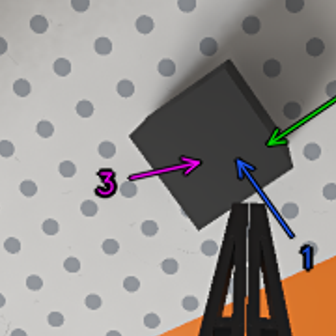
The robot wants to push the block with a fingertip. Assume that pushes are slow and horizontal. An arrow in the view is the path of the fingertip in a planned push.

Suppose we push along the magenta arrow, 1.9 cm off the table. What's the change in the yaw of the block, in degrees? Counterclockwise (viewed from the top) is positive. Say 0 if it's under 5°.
13
